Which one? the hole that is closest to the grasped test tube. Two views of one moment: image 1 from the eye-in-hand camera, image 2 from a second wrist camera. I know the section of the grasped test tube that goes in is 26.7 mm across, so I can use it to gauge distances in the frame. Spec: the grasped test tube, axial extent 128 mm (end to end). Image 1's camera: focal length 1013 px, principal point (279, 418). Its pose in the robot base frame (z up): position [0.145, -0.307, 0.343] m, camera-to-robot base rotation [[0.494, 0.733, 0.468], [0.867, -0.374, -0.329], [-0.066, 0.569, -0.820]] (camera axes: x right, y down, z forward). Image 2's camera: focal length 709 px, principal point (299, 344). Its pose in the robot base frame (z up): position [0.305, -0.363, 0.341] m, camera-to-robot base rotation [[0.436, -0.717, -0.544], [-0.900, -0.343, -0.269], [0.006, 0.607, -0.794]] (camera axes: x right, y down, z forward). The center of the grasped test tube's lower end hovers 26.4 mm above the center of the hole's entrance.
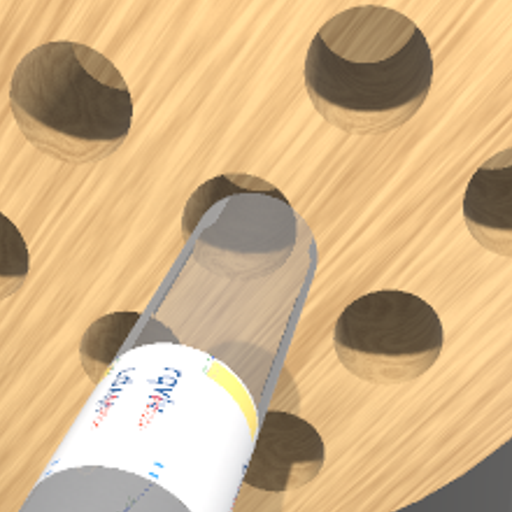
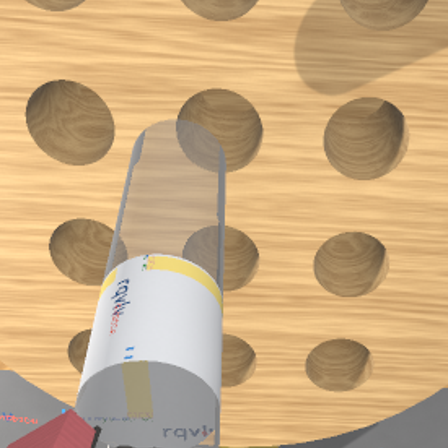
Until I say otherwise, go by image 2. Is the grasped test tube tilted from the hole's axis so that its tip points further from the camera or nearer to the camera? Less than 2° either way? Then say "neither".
Nearer

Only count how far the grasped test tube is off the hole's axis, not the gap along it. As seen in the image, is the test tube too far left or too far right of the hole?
Too far left

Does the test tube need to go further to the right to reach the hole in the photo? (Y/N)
Y

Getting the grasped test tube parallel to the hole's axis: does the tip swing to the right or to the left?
Right

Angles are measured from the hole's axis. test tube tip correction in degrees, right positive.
5
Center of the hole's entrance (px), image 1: (239, 228)
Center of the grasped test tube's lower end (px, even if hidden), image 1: (256, 251)
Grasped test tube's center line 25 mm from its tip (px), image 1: (230, 305)
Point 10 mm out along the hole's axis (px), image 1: (234, 246)
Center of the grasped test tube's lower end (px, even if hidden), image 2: (179, 161)
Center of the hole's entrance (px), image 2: (219, 132)
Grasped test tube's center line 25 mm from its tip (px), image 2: (173, 208)
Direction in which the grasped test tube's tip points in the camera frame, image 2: [-0.06, -0.68, 0.73]
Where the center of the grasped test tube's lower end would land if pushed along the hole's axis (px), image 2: (190, 128)
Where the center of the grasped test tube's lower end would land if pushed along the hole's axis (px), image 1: (265, 202)
